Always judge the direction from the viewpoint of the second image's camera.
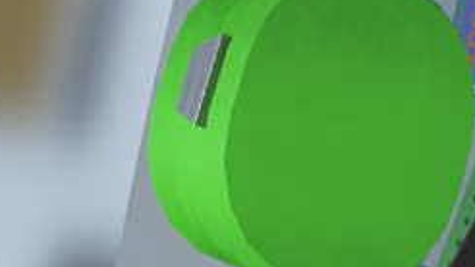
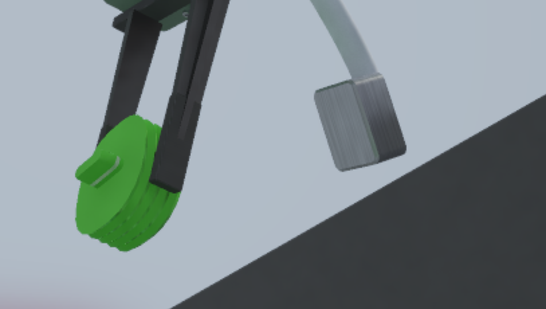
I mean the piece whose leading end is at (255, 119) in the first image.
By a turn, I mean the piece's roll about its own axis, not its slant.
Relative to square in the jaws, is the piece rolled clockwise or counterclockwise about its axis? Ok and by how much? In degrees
Counterclockwise, 17°

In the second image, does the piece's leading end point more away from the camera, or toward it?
Toward

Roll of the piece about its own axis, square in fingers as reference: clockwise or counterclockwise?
Counterclockwise
